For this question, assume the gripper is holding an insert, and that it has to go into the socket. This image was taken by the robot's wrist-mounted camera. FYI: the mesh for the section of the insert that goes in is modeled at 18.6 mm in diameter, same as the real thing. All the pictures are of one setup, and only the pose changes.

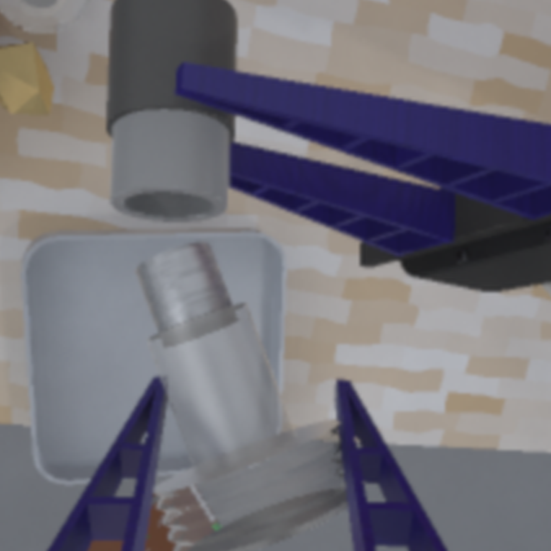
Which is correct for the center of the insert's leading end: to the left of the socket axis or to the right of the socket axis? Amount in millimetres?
1.0 mm right
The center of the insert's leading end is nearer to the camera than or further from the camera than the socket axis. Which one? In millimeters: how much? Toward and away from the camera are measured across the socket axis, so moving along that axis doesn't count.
3.0 mm further
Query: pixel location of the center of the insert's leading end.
(172, 256)
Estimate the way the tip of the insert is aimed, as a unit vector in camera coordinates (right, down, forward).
[-0.35, -0.94, 0.03]

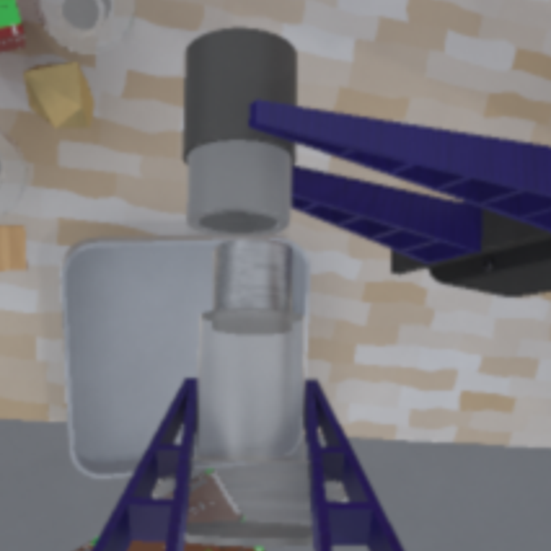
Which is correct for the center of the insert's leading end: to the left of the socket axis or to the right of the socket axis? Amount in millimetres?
3.8 mm right
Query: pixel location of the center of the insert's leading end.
(253, 248)
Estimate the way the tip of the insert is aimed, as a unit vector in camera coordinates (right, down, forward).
[0.02, -0.99, 0.11]

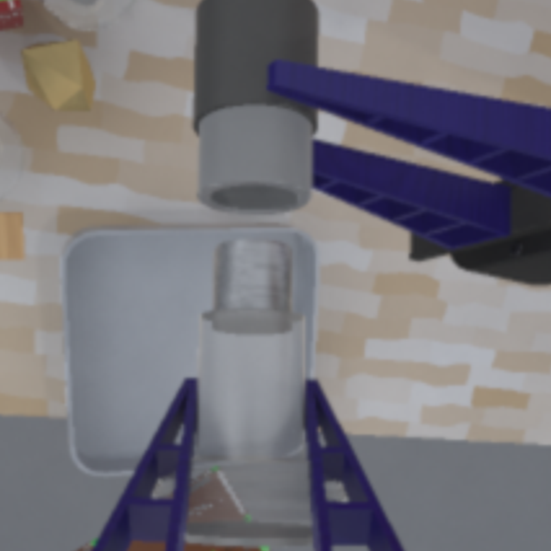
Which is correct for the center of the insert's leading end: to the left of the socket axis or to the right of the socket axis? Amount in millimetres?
0.0 mm
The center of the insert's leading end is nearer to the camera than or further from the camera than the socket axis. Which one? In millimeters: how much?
0.0 mm
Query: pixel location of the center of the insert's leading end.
(253, 248)
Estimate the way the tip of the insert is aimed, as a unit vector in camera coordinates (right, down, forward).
[0.02, -0.99, 0.11]
